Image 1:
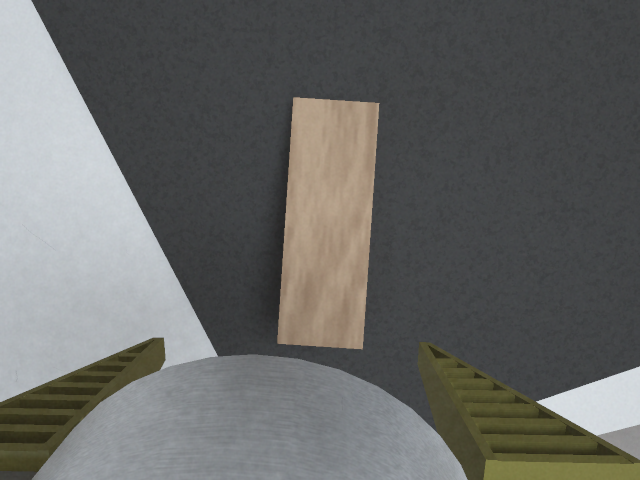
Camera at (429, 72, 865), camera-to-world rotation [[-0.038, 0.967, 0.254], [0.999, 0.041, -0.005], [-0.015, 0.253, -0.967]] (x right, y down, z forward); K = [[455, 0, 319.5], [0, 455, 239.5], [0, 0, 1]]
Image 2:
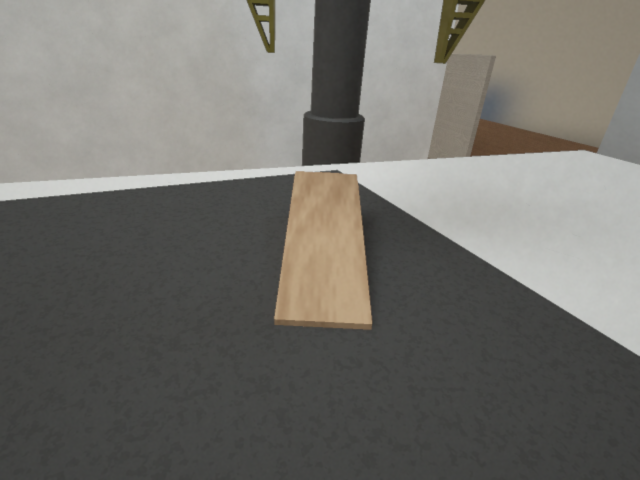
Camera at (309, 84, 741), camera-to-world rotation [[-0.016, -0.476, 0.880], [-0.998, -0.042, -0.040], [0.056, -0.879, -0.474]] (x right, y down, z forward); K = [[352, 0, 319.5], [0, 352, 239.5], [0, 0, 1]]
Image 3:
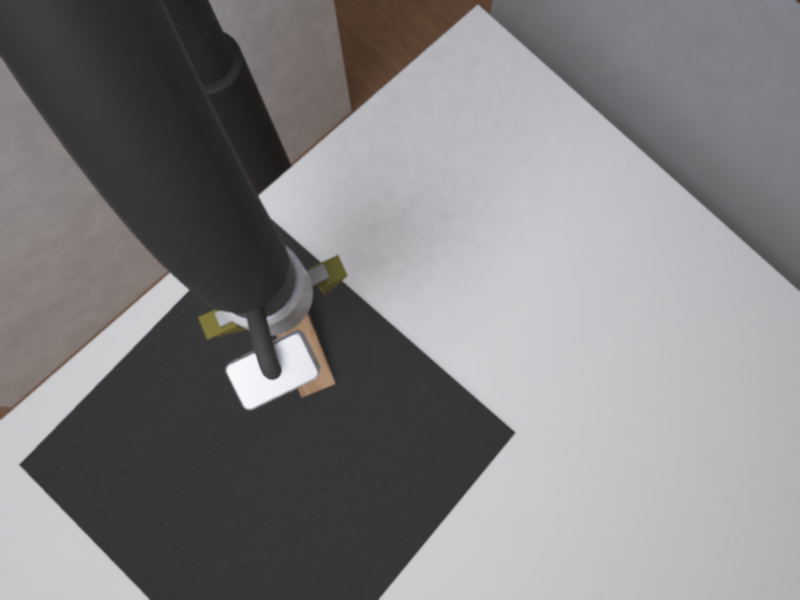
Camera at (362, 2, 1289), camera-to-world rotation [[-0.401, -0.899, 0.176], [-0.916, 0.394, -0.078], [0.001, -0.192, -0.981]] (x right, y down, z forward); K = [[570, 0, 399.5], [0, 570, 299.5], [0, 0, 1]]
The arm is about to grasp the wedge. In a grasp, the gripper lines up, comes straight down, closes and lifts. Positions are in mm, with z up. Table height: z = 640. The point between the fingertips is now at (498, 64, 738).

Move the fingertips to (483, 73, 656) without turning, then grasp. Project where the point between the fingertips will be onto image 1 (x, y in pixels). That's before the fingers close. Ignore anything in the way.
(324, 238)

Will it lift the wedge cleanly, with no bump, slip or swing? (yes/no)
yes

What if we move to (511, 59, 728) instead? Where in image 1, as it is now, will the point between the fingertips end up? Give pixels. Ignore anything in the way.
(279, 369)

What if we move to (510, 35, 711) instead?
(219, 340)

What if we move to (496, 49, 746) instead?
(237, 355)
